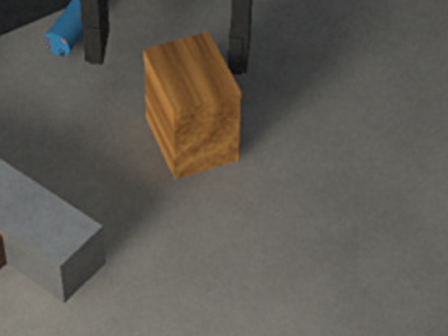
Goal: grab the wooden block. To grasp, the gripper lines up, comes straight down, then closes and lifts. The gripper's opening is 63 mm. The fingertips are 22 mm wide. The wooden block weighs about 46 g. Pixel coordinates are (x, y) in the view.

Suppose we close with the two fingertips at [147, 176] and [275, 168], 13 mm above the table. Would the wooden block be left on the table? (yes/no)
yes
